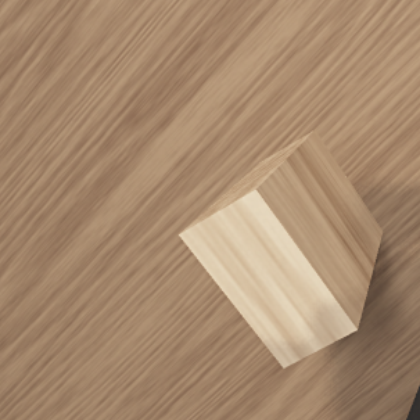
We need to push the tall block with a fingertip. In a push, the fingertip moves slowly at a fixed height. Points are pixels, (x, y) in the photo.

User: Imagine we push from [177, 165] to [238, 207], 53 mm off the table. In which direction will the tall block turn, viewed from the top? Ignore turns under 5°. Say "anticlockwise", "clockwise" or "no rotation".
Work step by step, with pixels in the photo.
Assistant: In the photo, it goes mostly right.
The center of mass is at [301, 232]. Projected to the push's height, it's at [292, 247].
The push's line passes through the center of mass.
Pushing right, through the center of mass, slides it with almost no turn.
Answer: no rotation
